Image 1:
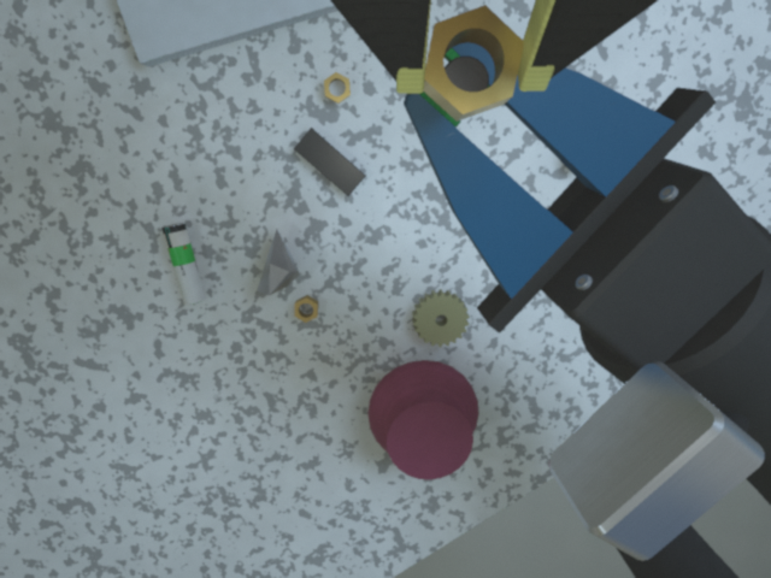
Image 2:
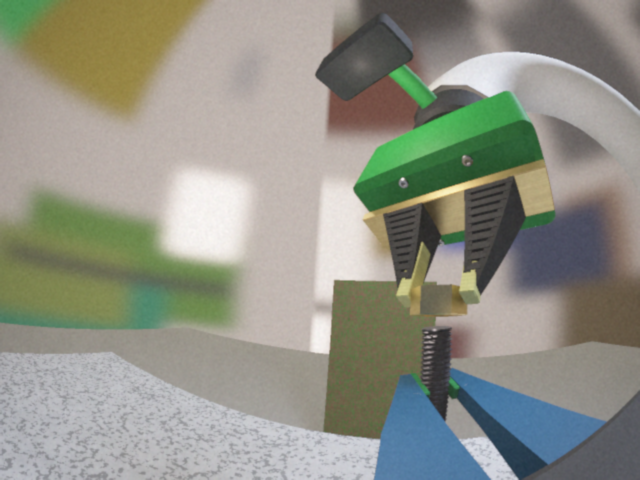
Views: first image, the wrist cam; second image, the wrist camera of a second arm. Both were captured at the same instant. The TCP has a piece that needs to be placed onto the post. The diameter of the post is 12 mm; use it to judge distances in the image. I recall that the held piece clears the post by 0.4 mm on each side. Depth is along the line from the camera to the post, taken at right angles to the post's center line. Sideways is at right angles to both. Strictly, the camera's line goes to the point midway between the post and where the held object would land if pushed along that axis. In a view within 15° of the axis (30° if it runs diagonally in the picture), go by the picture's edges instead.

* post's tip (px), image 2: (436, 327)
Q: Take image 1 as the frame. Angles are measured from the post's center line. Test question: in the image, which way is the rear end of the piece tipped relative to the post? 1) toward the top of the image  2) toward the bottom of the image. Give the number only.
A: 1
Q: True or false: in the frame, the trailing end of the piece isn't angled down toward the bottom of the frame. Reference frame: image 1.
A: True
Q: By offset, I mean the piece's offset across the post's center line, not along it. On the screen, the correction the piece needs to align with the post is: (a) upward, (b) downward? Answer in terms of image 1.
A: (b) downward
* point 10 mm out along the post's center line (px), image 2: (436, 300)
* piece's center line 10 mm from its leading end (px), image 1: (473, 60)
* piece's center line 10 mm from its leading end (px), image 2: (438, 289)
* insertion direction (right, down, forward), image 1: [0.00, -0.28, 0.96]
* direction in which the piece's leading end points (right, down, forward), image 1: [0.01, -0.16, 0.99]
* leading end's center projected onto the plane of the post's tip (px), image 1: (464, 74)
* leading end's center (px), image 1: (466, 72)
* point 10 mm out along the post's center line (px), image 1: (471, 77)
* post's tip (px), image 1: (464, 81)
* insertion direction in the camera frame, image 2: [-0.01, 0.97, -0.23]
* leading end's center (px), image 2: (438, 315)
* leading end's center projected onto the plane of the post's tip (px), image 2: (438, 327)
